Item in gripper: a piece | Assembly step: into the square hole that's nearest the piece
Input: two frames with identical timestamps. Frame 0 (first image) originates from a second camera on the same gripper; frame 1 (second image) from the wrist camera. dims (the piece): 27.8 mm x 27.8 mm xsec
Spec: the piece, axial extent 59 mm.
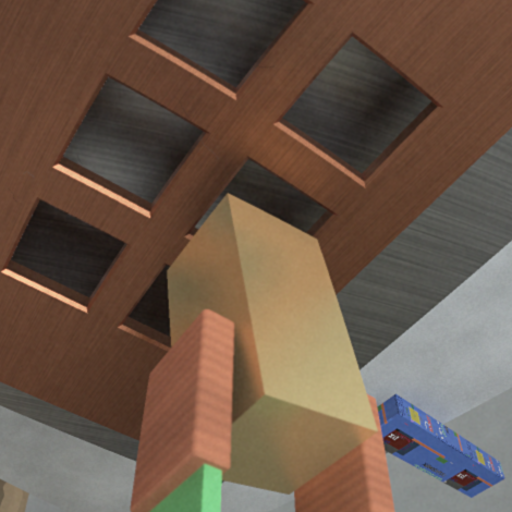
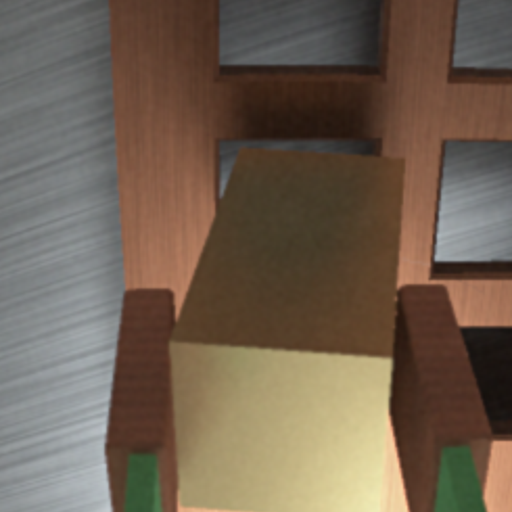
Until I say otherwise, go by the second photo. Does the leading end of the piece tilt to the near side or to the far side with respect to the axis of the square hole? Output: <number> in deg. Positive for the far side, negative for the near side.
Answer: 2
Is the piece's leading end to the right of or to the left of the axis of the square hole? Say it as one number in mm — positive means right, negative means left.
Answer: 3.8
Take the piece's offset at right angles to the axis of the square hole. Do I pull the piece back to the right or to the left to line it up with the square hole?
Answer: left
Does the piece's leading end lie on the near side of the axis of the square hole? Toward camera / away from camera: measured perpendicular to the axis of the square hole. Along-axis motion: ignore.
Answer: yes
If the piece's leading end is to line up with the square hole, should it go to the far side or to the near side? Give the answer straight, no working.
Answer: far side
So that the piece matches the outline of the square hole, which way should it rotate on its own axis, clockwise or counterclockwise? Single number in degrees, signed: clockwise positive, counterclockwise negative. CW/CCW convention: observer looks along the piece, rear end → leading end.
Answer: 0
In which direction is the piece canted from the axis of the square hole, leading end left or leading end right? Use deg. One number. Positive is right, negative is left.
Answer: 9
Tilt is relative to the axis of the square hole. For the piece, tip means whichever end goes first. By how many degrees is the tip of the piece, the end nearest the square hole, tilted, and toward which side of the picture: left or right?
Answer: 9° to the right
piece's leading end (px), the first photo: (241, 254)
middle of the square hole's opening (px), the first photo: (260, 225)
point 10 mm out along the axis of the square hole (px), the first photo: (261, 245)
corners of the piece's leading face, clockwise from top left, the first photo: (227, 192), (317, 239), (253, 306), (167, 270)
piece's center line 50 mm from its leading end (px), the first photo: (272, 415)
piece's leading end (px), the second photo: (320, 225)
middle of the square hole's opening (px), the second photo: (296, 212)
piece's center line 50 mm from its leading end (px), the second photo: (286, 398)
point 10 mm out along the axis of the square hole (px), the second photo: (299, 238)
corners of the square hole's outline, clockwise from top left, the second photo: (219, 143), (376, 143), (368, 276), (221, 278)
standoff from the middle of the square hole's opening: 12.2 mm
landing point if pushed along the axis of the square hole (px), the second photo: (315, 193)
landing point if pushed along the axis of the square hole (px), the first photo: (242, 229)
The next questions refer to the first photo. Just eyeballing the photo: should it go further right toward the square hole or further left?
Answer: It should go further right.
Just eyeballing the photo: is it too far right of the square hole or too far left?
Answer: It's too far left.
